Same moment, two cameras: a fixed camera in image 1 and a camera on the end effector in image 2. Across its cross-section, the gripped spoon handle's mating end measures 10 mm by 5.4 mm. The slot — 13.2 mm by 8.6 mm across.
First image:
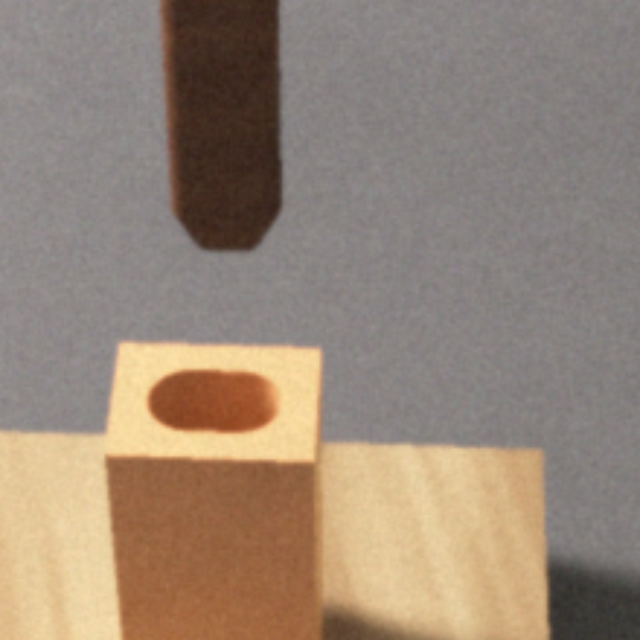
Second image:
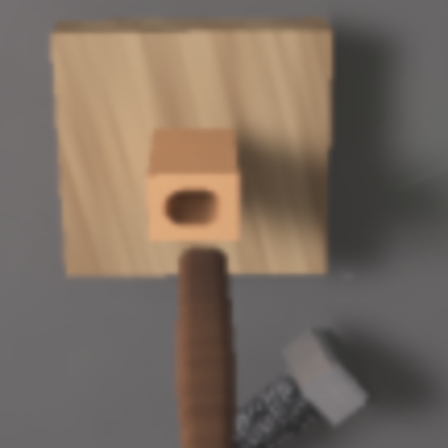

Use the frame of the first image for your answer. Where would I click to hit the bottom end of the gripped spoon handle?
(227, 239)
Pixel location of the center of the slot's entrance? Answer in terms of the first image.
(214, 400)
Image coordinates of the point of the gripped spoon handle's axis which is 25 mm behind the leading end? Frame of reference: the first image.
(219, 16)
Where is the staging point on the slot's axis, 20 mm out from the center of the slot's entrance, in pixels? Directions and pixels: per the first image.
(206, 246)
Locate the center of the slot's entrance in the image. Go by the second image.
(193, 208)
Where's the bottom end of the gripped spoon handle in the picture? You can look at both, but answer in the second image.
(203, 253)
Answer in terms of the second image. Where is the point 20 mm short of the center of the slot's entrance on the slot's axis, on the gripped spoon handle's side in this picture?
(192, 239)
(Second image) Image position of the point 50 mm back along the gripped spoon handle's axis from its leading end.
(206, 362)
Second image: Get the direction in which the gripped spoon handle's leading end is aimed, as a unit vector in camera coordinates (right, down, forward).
[-0.02, -0.39, 0.92]
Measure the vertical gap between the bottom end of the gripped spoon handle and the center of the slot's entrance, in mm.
23 mm
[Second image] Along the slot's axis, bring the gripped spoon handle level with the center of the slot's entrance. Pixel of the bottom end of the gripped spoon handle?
(202, 216)
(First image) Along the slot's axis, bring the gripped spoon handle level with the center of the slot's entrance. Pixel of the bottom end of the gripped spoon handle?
(234, 415)
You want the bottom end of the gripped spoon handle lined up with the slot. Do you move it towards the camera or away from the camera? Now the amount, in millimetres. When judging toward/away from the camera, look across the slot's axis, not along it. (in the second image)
towards, 2 mm
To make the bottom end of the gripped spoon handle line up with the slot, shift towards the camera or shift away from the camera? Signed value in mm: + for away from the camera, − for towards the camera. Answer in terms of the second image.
-2
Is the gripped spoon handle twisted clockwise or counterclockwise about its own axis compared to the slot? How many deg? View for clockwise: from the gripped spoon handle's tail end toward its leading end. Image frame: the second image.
0°
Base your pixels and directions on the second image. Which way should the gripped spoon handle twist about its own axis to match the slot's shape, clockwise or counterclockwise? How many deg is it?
0°
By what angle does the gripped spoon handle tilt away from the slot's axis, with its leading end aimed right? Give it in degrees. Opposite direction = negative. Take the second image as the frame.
0
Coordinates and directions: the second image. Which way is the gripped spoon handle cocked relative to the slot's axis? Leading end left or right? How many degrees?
0°
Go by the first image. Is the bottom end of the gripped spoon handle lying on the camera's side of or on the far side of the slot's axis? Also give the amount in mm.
camera's side, 2 mm
